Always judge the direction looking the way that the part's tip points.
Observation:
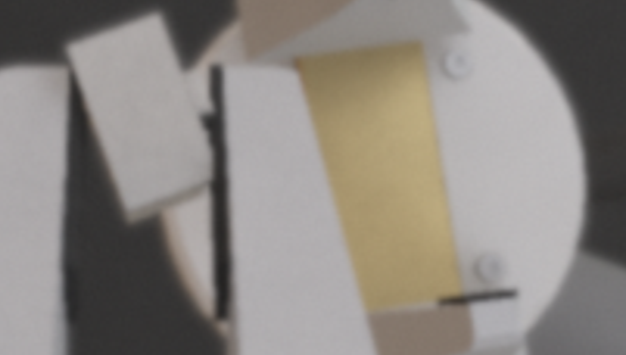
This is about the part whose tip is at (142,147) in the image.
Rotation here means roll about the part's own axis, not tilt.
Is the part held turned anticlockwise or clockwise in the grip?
Anticlockwise
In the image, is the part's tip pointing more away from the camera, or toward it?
Away
